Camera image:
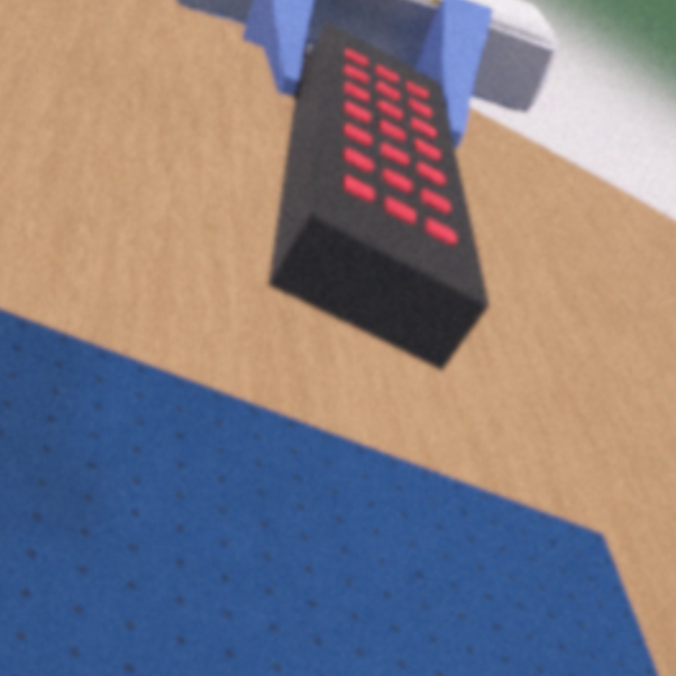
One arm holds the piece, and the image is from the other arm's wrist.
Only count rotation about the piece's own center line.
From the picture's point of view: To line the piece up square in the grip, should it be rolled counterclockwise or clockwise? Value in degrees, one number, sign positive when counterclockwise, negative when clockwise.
10.8
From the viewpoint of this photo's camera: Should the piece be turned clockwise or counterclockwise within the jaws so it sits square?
Counterclockwise
